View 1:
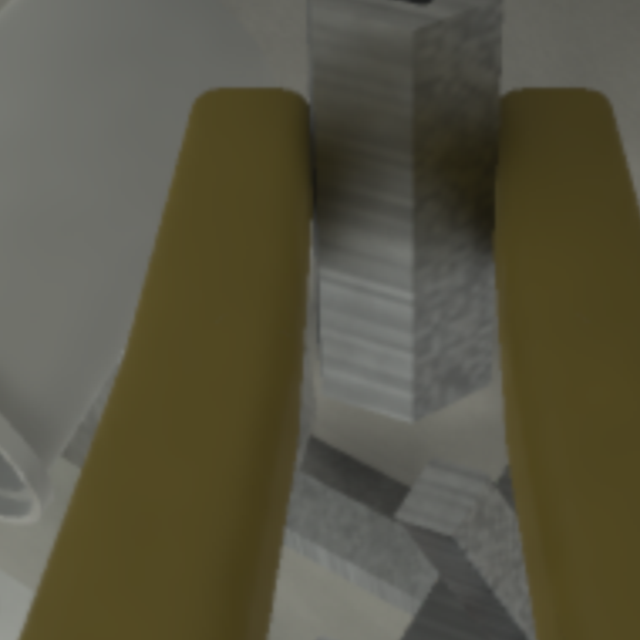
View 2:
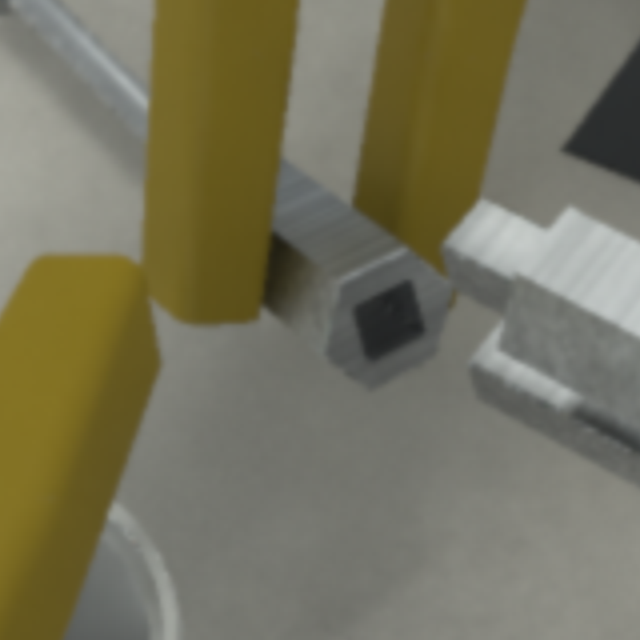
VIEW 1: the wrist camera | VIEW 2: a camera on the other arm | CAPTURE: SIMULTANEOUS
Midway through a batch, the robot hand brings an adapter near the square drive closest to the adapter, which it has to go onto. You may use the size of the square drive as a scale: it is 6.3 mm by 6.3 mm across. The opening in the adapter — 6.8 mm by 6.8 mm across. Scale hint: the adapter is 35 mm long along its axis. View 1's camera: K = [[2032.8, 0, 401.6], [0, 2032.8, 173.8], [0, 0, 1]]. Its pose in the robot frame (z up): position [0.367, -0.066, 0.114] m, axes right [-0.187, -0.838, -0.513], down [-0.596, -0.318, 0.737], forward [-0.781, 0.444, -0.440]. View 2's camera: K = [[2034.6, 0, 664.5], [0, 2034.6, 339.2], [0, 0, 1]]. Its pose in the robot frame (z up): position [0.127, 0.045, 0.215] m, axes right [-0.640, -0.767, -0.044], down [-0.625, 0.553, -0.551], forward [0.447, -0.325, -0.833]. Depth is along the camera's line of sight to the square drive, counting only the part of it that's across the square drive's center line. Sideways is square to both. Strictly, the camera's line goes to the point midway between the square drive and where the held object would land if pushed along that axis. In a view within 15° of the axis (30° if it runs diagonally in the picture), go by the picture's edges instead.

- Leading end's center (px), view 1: (402, 361)
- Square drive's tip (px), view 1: (441, 495)
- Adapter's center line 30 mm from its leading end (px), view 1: (402, 37)
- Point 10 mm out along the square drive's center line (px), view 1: (389, 424)
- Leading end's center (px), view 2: (389, 321)
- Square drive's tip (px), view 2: (492, 357)
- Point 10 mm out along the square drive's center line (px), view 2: (406, 310)
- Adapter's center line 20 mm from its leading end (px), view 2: (294, 246)
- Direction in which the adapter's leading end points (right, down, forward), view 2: [0.59, 0.39, -0.71]
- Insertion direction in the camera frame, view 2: [0.84, 0.44, -0.33]
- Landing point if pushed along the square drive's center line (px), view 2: (497, 380)
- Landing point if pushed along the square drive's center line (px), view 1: (467, 455)
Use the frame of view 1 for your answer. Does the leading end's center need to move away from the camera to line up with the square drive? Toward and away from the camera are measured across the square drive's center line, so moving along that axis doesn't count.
No
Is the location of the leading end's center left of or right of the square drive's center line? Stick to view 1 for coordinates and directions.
Right
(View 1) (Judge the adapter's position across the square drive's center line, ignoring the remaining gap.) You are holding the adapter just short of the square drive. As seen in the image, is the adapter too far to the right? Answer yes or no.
Yes
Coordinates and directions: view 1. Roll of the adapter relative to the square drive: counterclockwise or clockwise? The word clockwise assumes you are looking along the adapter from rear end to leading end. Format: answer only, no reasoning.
Counterclockwise
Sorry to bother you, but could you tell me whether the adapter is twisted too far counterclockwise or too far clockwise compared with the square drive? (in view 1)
Counterclockwise
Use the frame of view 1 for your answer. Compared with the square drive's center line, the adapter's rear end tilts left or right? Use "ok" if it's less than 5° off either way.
Right
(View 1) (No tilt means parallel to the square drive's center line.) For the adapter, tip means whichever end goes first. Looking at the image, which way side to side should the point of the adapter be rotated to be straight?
Right
